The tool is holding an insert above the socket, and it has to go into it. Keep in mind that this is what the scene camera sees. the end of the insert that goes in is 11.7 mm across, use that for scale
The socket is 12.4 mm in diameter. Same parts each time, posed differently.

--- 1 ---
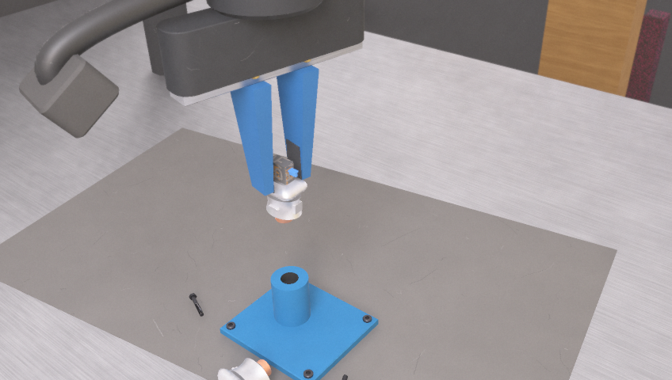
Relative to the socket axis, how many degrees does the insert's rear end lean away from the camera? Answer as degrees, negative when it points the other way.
-2

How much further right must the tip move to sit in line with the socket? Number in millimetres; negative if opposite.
+0.1

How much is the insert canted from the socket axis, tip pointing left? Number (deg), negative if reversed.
+1

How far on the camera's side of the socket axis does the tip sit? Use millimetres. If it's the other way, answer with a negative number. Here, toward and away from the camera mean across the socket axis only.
-0.1

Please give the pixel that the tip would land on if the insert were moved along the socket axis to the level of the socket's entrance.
(289, 278)

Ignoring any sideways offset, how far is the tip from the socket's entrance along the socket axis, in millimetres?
50.1 mm

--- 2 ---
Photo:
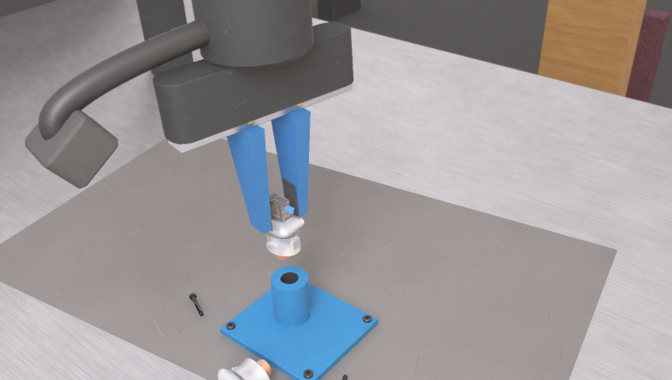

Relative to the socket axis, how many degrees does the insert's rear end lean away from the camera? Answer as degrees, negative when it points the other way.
+2

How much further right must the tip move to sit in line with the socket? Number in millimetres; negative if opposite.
+2.2

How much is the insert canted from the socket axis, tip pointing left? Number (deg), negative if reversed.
-2

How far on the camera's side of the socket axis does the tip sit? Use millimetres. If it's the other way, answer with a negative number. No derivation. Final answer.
+1.4

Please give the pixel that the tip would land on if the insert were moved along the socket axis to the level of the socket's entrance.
(286, 279)

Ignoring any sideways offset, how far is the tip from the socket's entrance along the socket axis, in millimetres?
21.5 mm

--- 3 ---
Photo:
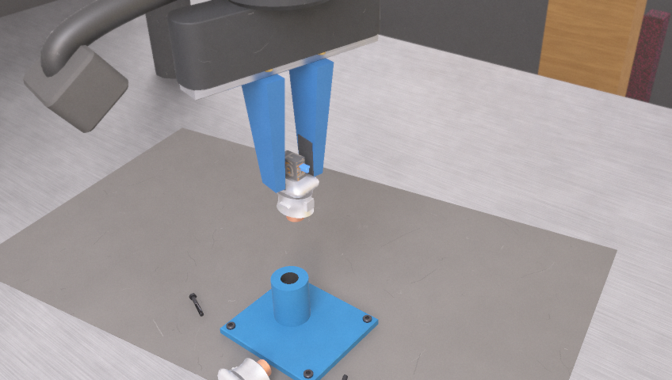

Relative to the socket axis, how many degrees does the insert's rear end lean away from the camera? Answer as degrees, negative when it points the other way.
0

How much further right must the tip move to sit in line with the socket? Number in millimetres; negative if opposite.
-7.0

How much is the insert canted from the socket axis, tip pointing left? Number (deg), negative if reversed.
0

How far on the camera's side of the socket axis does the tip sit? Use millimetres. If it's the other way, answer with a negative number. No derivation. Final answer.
+11.6

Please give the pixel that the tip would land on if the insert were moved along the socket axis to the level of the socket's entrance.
(300, 288)

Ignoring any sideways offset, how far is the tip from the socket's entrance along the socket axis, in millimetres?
58.8 mm

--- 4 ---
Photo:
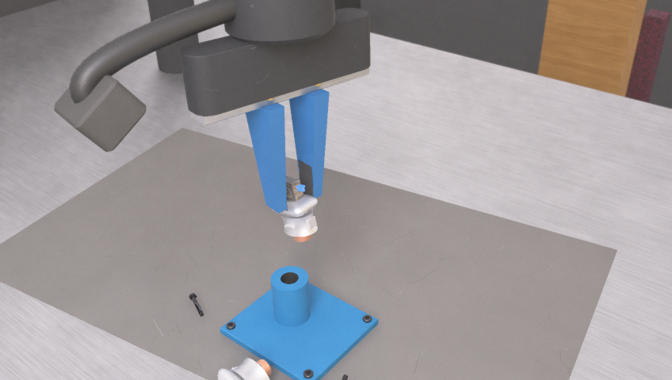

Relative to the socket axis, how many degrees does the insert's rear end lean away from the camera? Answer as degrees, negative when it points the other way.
+9

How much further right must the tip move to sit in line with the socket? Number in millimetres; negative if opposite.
-11.0

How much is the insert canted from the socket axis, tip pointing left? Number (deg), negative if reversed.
-9

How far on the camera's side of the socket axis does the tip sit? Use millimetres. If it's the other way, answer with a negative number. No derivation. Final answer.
-7.2

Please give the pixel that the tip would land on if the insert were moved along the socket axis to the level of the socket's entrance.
(305, 270)

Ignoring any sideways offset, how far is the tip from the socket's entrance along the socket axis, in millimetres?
27.8 mm

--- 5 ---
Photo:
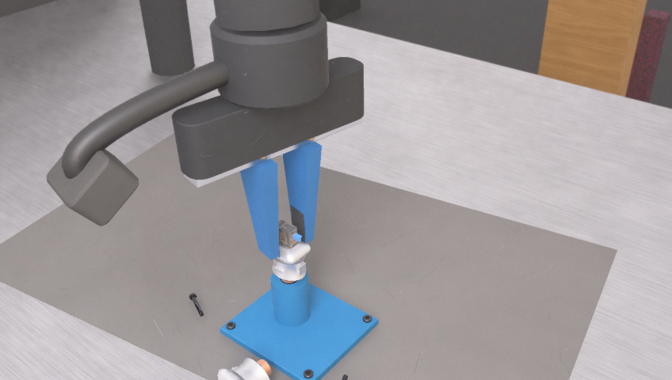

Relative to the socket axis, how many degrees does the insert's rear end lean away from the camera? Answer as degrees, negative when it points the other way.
0

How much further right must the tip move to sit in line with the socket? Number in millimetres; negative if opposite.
0.0

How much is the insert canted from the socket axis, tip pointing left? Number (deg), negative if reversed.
0

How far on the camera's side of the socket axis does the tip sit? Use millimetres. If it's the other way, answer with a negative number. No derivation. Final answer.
0.0

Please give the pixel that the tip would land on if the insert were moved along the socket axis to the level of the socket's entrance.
(289, 278)

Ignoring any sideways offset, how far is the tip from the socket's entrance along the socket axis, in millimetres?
0.2 mm

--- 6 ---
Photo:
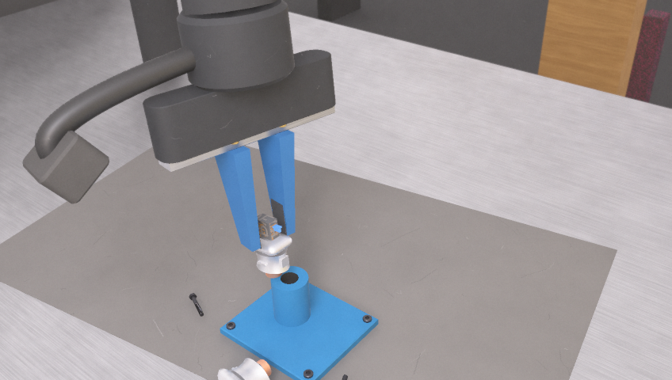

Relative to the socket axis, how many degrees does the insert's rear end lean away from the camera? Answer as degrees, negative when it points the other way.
+6

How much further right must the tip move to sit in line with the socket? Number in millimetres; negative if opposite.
+10.0

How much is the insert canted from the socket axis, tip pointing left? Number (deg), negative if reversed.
-3

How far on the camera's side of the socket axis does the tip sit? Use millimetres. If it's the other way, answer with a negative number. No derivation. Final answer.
-5.4

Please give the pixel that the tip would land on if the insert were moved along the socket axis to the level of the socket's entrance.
(274, 274)

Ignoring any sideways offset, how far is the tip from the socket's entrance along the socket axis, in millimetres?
0.8 mm
